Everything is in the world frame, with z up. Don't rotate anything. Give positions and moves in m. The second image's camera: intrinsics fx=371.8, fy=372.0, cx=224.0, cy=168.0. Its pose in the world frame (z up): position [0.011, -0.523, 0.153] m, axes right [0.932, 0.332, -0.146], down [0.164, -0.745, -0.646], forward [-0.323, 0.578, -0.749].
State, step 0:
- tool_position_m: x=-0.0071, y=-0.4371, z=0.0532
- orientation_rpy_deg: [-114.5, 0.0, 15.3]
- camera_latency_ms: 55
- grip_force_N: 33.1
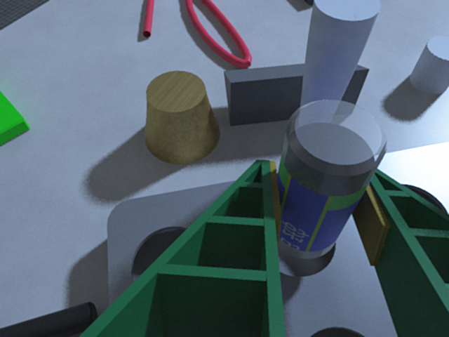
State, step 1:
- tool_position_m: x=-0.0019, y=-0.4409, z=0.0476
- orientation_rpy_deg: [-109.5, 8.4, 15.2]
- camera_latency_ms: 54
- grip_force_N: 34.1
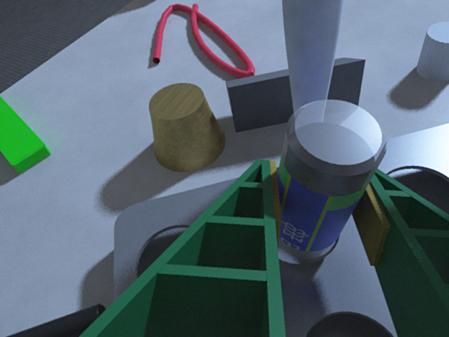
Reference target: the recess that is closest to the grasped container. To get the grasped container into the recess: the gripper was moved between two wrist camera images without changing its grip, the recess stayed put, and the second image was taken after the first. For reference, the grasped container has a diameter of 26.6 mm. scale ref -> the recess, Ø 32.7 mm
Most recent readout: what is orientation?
[-109.5, 8.4, 15.2]

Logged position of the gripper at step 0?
x=-0.0071, y=-0.4371, z=0.0532
